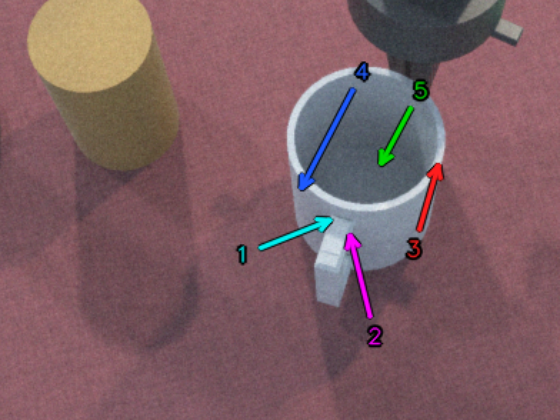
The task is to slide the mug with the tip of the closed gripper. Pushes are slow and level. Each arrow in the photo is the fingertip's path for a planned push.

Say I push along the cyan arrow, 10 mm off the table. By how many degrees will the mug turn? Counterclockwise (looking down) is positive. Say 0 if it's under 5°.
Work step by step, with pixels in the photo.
The push goes from (260, 247) to (329, 220).
In the photo, it goes mostly right.
The center of mass is at (360, 188). Projected to the push's height, it's at (360, 208).
The push's line passes through the center of mass.
Pushing right, through the center of mass, slides it with almost no turn.
Answer: 0
